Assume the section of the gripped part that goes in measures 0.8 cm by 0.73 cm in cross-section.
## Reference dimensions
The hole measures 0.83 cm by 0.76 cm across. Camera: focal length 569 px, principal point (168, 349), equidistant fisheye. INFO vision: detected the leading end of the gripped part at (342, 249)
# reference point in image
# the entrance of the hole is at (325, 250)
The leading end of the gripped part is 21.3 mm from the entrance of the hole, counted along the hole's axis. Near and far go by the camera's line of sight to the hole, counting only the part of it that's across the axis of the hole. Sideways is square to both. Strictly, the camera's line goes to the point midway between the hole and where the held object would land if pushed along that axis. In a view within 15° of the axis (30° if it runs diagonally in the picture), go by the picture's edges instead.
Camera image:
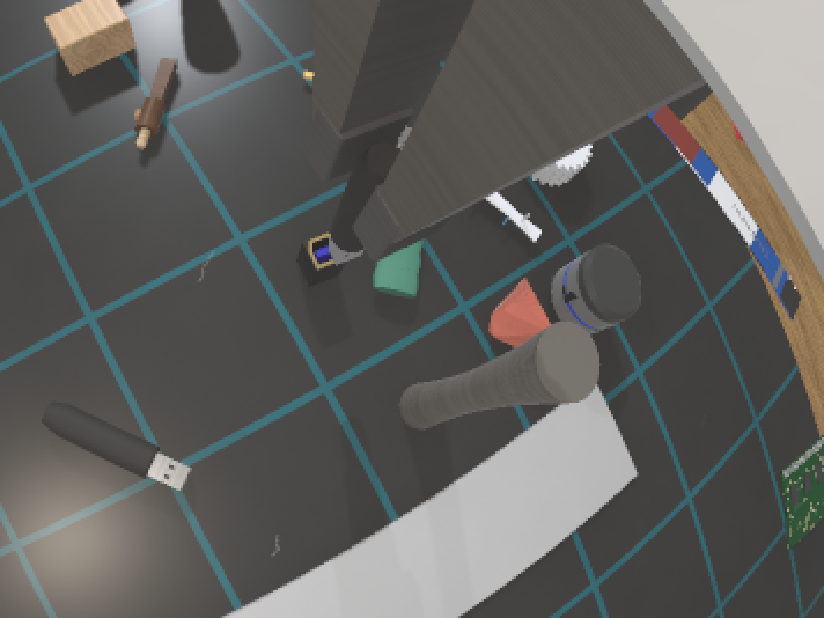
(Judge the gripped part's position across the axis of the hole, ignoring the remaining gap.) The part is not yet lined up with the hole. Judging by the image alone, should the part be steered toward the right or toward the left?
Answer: Toward the left
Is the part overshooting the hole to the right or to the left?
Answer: right
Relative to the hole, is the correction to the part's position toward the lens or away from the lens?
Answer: Away from the lens
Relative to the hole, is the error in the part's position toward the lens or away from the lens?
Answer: Toward the lens
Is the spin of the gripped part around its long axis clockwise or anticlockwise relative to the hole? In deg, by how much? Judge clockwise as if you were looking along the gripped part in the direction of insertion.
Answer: 1.1° clockwise
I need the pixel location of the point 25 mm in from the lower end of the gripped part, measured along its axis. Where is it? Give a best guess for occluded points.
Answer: (360, 213)
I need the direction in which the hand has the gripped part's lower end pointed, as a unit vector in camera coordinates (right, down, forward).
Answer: [0.11, 0.18, 0.98]
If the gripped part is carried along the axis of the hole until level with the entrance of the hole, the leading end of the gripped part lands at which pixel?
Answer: (330, 272)
